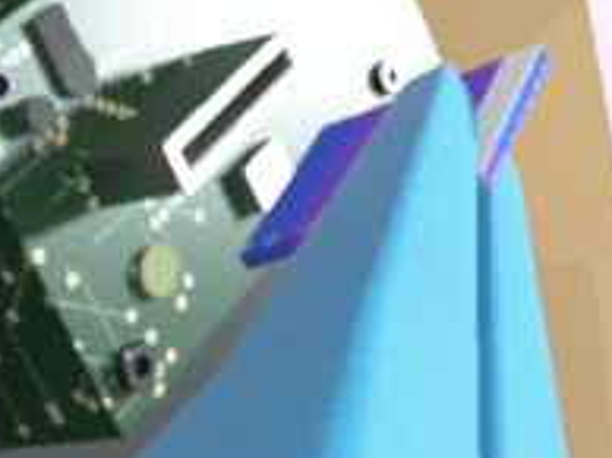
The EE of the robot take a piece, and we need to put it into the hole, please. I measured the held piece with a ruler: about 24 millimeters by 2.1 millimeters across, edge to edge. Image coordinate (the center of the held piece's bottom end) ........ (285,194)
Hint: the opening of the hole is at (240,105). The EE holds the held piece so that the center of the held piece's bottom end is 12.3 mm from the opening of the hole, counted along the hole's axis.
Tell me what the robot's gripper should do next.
Tilt the piece's tail end 7.6 deg down in the image, pivoting on its leading end. Twist it 4.3 deg clockwise, as seen from its tail end. Move the piece 11.2 mm up in the image and 9.0 mm farther from the camera. Then push it straight in.
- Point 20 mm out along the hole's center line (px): (370,77)
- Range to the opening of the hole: 20.2 cm
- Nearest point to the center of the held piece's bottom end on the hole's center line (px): (318,88)
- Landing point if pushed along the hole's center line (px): (204,209)
